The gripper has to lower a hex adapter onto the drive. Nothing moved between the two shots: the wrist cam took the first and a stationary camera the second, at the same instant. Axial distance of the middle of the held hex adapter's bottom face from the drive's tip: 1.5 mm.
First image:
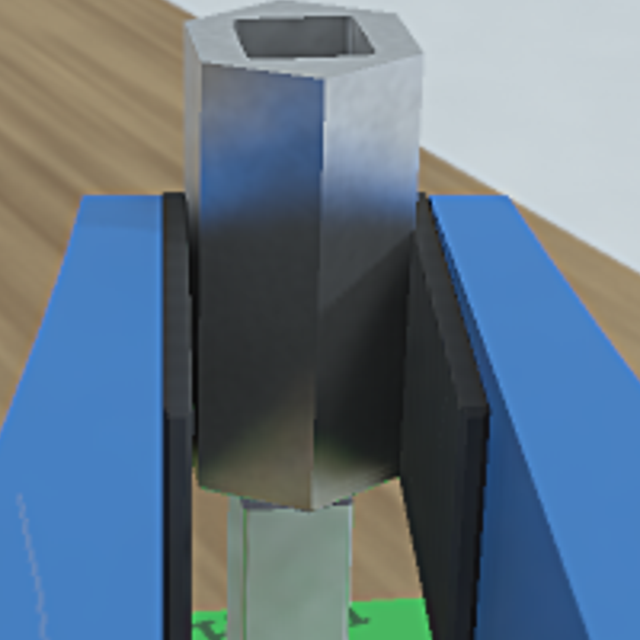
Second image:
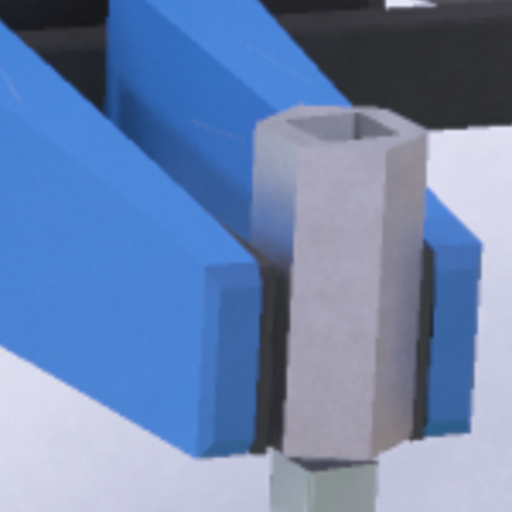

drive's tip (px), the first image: [290, 480]
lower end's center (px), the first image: [290, 456]
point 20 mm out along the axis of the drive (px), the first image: [299, 155]
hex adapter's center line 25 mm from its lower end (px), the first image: [302, 39]
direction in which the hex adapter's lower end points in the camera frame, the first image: [0.00, 0.91, 0.41]
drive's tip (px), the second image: [324, 454]
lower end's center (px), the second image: [326, 436]
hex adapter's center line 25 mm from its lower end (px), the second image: [342, 128]
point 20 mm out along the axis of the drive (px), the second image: [338, 210]
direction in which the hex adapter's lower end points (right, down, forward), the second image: [-0.04, 0.96, 0.28]
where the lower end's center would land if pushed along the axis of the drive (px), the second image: [325, 454]
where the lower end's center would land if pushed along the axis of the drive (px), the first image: [289, 480]
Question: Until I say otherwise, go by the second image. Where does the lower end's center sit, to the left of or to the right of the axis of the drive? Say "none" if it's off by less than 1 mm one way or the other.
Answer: none
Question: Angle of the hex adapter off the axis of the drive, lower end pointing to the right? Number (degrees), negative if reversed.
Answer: 0
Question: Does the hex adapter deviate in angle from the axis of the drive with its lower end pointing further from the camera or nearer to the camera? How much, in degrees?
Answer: 0°
